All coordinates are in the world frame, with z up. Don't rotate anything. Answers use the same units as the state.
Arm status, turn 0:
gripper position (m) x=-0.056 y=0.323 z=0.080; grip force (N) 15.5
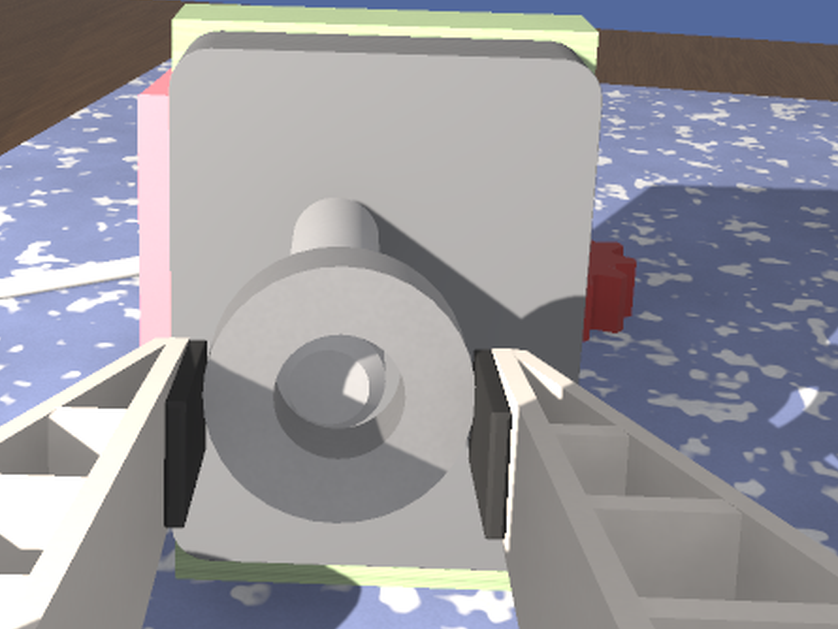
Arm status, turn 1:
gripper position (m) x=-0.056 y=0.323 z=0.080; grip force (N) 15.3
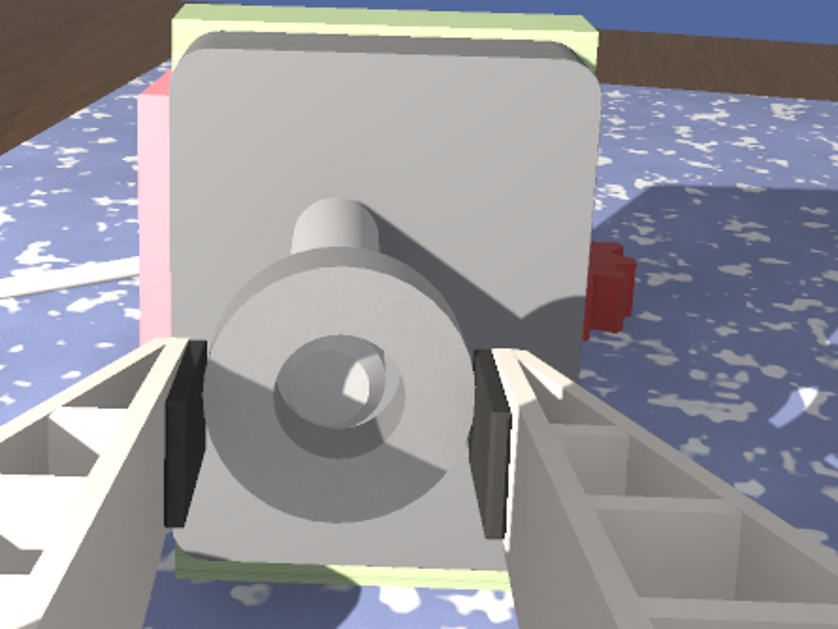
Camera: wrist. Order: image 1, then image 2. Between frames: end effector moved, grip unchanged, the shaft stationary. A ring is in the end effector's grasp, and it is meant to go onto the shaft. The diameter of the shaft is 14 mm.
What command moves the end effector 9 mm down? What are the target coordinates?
x=-0.056 y=0.323 z=0.071
